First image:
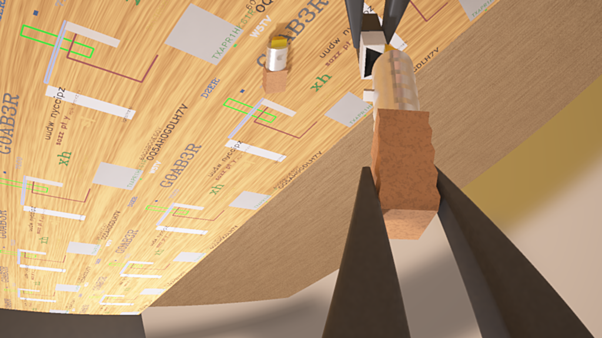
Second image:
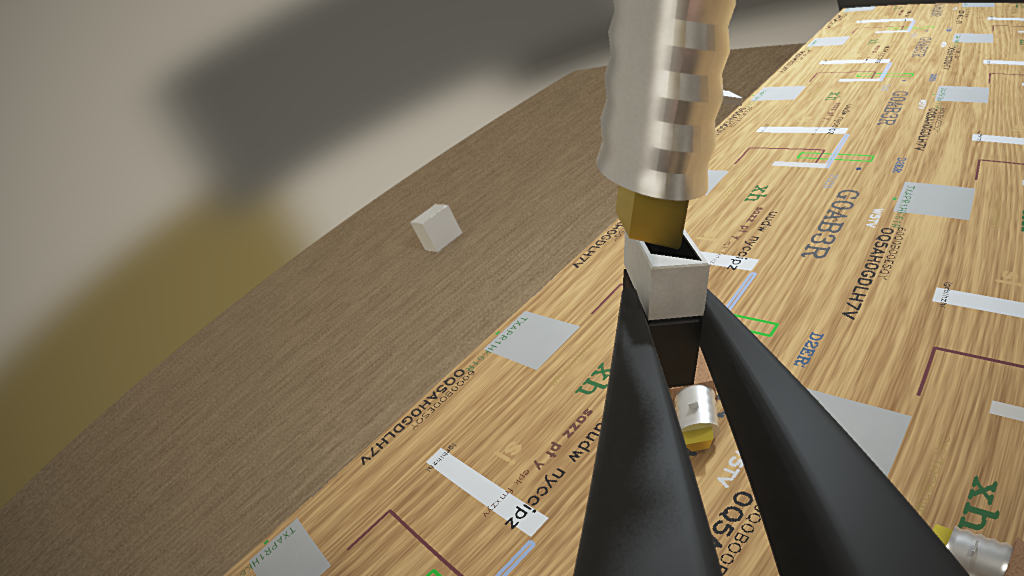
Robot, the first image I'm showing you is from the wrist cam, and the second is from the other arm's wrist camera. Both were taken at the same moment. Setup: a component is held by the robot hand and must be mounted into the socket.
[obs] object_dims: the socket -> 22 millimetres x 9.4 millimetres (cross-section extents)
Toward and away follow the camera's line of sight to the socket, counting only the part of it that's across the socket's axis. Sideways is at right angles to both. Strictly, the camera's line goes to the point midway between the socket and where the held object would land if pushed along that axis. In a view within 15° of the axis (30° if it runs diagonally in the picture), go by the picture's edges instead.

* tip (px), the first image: (391, 58)
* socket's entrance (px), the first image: (373, 62)
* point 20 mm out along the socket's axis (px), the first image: (379, 87)
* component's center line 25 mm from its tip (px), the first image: (394, 92)
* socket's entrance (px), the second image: (664, 238)
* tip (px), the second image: (643, 226)
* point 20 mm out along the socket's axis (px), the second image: (668, 152)
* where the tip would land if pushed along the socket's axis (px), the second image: (641, 259)
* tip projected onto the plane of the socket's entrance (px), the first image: (388, 50)
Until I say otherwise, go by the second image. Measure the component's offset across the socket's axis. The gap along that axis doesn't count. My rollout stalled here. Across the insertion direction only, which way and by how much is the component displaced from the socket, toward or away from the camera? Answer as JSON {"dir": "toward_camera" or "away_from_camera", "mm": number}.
{"dir": "toward_camera", "mm": 11}
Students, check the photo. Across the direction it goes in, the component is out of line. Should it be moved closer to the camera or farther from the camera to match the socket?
Farther
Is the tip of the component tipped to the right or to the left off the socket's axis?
left
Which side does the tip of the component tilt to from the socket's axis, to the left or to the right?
left
